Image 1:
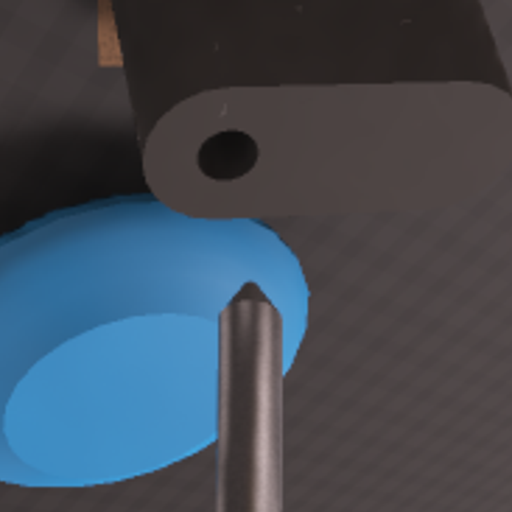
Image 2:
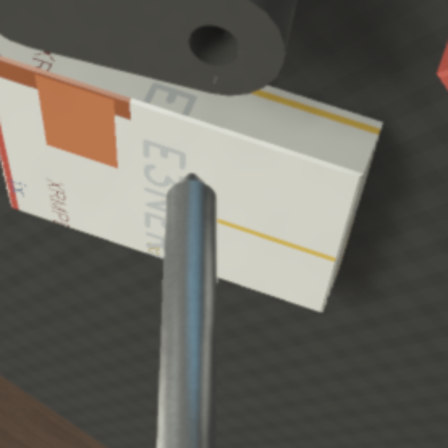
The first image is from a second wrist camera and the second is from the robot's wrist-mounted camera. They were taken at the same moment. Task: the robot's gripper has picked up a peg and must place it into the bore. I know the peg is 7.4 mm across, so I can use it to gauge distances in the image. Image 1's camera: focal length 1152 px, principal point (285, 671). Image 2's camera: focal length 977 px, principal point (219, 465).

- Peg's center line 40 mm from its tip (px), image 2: (187, 409)
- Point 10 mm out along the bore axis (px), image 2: (201, 96)
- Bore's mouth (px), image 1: (227, 156)
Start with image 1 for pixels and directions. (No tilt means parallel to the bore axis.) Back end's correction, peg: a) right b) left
a
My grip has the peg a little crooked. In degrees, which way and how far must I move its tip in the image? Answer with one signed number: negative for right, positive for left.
12°
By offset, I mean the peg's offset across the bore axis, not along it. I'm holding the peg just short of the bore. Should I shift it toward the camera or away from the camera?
I should shift it away from the camera.
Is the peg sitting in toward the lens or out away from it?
in
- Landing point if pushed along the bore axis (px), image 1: (217, 142)
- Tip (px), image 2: (191, 176)
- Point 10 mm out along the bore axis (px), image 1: (241, 216)
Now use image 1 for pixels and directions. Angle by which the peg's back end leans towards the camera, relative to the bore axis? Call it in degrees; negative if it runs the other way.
-5
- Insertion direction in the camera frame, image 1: [-0.19, -0.91, 0.37]
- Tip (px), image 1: (250, 285)
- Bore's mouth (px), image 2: (214, 46)
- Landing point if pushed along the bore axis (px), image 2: (221, 58)
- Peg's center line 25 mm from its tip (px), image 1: (248, 481)
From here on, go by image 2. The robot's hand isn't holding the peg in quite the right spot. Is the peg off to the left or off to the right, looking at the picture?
It's off to the right.
